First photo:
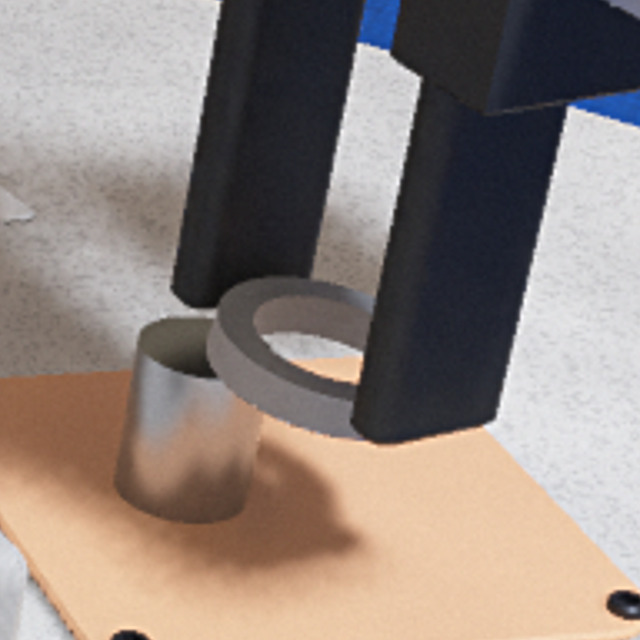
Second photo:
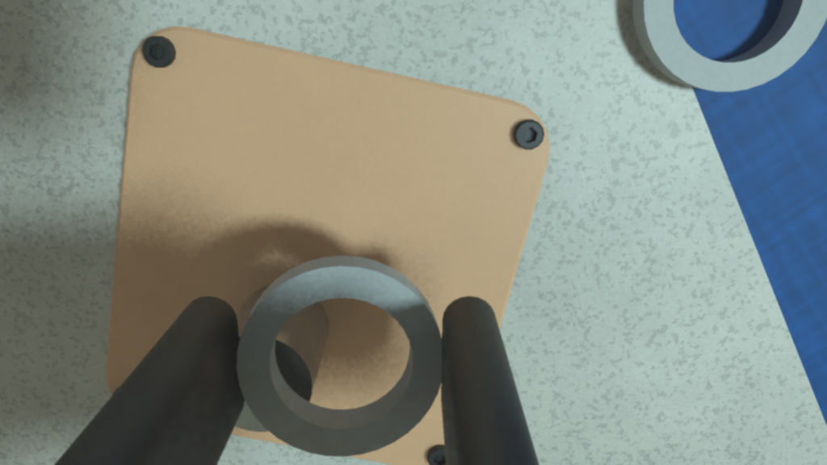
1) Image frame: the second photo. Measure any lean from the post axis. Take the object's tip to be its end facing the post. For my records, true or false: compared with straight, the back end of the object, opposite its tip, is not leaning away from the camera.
True

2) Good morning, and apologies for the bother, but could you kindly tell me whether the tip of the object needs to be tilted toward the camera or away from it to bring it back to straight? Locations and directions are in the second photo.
Toward

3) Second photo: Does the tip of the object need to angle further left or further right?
Further right

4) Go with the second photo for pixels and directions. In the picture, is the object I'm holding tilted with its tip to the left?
Yes

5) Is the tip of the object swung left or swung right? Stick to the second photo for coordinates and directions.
It's swung left.

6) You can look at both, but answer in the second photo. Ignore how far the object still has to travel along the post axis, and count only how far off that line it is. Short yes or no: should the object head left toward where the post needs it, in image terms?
Yes

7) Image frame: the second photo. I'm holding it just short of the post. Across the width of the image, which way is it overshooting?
To the right.

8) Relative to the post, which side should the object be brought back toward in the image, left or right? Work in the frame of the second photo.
Left

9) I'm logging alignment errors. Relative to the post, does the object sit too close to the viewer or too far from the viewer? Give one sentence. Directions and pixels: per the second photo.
It sits too close to the viewer.

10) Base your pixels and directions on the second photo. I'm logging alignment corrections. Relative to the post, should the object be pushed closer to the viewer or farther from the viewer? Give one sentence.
It should be pushed farther from the viewer.
